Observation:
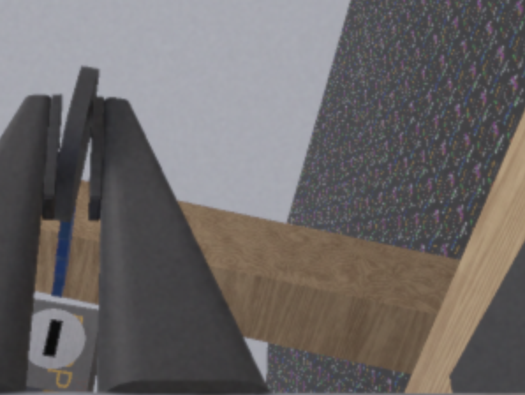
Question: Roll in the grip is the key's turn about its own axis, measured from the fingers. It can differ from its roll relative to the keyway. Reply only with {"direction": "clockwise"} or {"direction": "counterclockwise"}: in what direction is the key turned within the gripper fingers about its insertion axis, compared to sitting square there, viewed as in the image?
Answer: {"direction": "clockwise"}
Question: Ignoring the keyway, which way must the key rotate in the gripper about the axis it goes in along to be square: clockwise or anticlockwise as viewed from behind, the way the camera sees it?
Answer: anticlockwise
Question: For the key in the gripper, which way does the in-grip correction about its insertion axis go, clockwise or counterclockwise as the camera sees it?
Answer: counterclockwise
